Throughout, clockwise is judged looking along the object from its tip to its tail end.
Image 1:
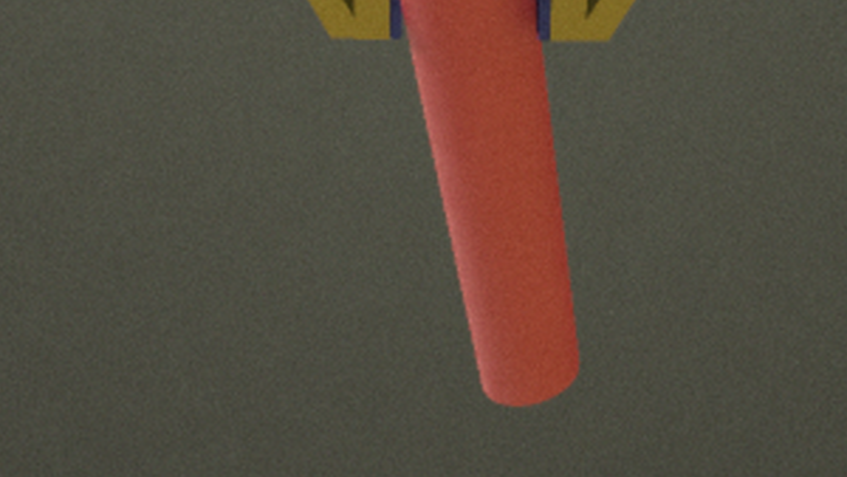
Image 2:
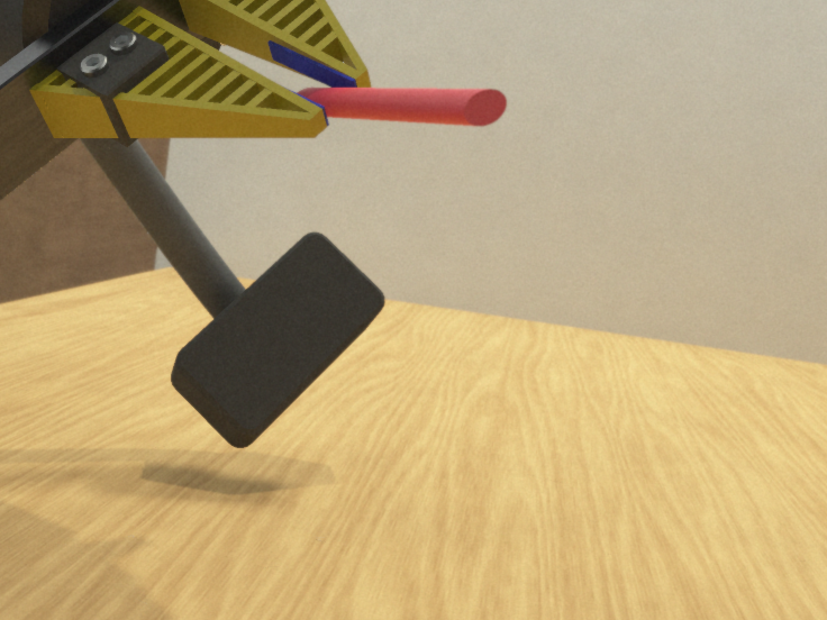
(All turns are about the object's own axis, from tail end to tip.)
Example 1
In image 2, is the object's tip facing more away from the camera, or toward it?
toward

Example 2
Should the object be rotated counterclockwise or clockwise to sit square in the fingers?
counterclockwise
